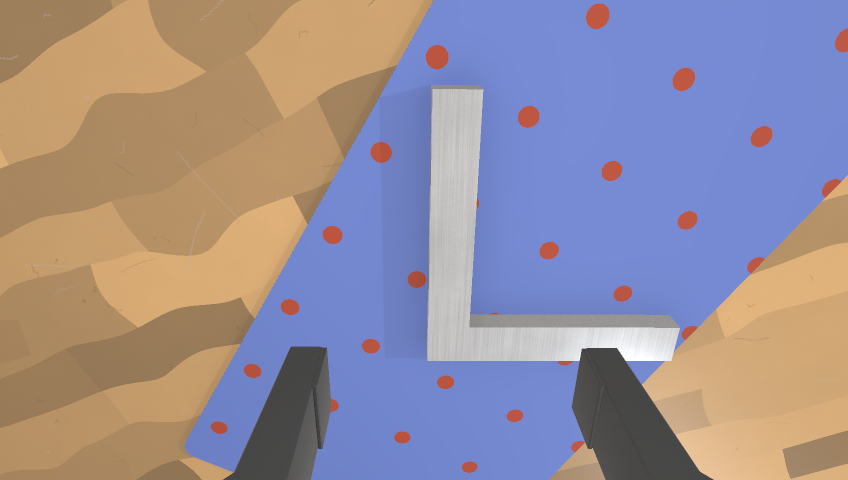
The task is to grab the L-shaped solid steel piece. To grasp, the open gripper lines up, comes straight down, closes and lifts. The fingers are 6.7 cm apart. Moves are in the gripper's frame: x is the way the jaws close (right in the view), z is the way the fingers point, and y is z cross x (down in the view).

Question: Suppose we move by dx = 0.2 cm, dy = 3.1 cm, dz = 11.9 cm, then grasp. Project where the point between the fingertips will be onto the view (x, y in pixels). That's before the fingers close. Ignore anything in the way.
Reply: (440, 272)

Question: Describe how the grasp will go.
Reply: It's held firmly, and lifts cleanly.

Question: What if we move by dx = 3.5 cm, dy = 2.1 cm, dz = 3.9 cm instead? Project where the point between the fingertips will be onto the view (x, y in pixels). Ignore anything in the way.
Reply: (540, 353)

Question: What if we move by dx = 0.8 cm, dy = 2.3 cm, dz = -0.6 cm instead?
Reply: (481, 459)

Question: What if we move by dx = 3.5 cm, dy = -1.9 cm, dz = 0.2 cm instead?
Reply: (588, 314)

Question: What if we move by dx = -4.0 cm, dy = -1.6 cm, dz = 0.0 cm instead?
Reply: (298, 326)

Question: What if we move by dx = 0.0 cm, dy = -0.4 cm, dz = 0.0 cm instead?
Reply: (454, 365)

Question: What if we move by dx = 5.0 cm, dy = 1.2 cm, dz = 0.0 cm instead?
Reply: (628, 413)

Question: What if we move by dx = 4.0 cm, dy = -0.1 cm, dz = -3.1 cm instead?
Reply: (646, 468)

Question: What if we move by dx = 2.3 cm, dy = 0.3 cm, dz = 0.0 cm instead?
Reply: (537, 386)
